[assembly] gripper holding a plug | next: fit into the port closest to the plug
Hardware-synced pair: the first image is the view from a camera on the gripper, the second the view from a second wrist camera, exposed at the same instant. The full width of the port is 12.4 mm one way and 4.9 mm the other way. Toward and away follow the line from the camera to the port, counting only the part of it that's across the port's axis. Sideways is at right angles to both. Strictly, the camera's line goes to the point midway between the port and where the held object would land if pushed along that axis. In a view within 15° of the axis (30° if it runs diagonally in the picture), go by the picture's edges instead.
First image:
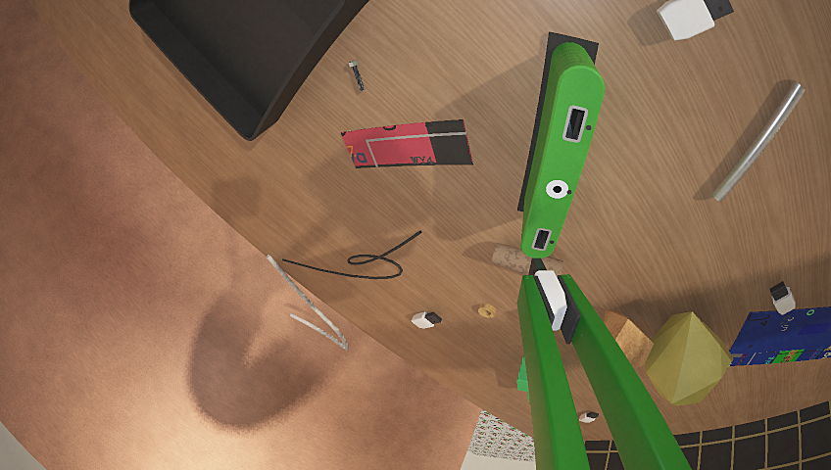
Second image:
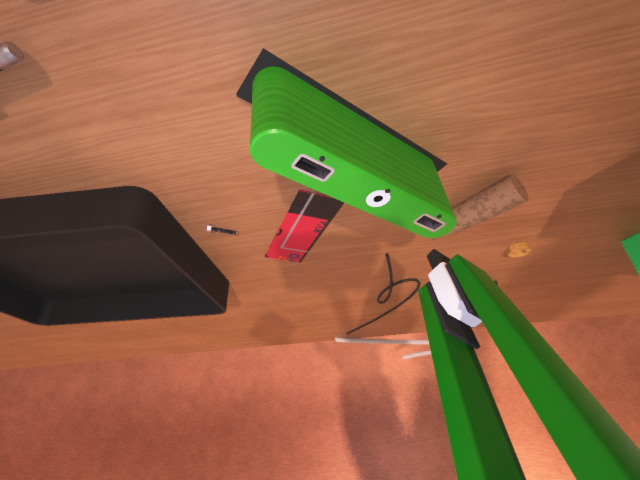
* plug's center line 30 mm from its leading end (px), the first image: [553, 314]
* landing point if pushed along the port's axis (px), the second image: [430, 227]
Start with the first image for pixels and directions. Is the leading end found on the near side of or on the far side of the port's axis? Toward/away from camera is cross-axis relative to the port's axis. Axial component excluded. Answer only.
far side
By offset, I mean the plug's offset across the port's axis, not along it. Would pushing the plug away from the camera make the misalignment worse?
Yes
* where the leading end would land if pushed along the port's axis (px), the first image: [535, 242]
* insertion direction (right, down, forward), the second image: [-0.09, -0.81, 0.58]
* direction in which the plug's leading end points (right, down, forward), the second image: [0.00, -0.53, 0.84]
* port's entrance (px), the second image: [429, 222]
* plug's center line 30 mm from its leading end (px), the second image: [465, 309]
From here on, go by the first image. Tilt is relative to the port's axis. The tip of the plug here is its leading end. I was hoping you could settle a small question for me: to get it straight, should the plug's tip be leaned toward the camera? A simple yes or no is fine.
Yes
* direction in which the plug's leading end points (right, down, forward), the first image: [0.00, -0.53, 0.84]
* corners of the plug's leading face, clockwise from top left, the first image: [531, 257], [541, 257], [536, 279], [527, 279]
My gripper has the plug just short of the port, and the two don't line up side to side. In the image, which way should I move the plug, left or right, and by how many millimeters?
Right, 2.7 mm
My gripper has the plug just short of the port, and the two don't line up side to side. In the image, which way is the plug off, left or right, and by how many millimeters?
Left, 2.7 mm
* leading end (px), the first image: [534, 268]
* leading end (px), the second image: [440, 258]
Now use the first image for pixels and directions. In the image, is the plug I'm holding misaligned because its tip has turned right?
No
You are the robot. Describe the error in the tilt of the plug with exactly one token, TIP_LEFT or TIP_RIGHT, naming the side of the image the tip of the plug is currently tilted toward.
TIP_LEFT
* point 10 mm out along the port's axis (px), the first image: [540, 255]
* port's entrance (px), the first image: [541, 239]
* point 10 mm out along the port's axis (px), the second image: [436, 241]
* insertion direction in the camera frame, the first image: [0.26, -0.73, 0.63]
